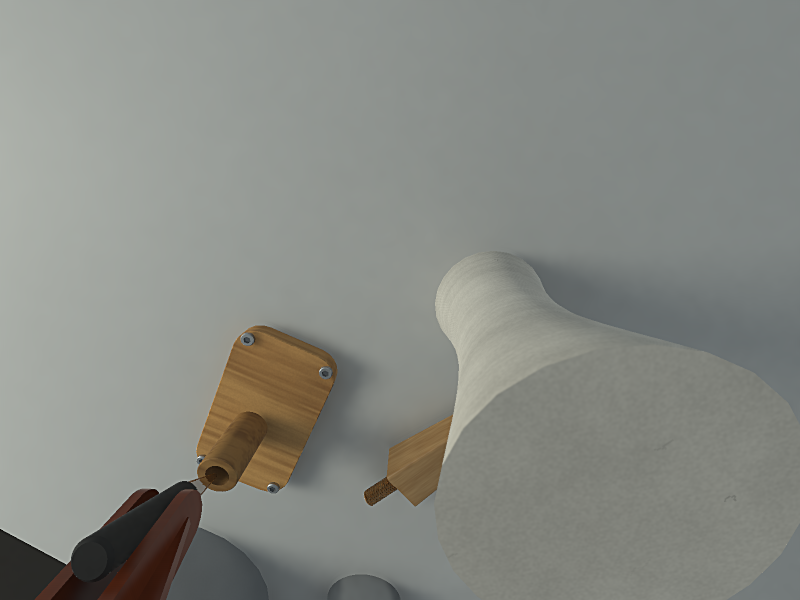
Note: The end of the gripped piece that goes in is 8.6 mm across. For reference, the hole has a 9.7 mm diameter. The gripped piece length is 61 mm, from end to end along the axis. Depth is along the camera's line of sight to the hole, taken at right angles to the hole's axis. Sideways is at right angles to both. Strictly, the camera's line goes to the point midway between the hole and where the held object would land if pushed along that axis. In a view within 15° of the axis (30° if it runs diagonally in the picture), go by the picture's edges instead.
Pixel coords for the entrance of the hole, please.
[217, 475]
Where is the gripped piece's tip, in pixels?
[214, 475]
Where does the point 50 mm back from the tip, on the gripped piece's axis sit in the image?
[124, 537]
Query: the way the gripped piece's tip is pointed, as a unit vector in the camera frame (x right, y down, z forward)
[-0.01, 0.14, 0.99]
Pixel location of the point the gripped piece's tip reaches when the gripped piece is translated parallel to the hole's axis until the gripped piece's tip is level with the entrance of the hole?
[216, 472]
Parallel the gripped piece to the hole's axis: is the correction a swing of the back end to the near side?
No
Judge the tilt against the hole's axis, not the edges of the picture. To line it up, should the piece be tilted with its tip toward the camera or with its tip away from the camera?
Tilt it 22° with its tip toward the camera.
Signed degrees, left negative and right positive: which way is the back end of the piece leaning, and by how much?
-12°
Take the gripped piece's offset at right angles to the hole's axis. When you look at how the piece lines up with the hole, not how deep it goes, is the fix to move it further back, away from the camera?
Yes
